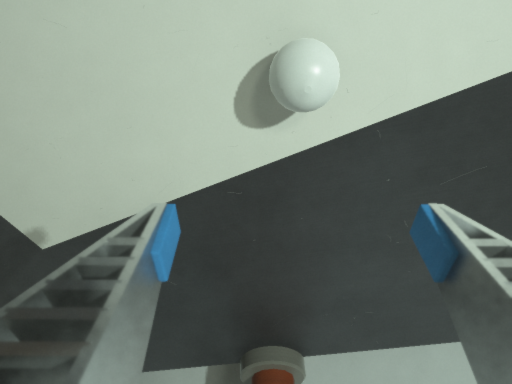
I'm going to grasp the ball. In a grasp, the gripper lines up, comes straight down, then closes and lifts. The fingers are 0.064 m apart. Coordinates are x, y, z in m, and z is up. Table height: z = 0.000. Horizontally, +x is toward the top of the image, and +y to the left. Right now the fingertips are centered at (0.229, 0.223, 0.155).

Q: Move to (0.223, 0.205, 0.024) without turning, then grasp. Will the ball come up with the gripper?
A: Yes.

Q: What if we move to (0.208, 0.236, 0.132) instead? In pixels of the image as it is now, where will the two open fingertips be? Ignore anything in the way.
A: (164, 219) and (338, 219)

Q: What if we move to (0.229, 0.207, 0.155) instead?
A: (235, 217) and (471, 218)

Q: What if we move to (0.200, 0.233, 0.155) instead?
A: (161, 283) and (358, 284)

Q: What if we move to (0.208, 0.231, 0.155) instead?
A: (163, 268) and (368, 269)

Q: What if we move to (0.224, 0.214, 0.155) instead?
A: (213, 233) and (442, 234)

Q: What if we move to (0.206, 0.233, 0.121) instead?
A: (177, 205) and (339, 205)

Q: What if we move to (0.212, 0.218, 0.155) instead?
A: (203, 259) and (415, 260)
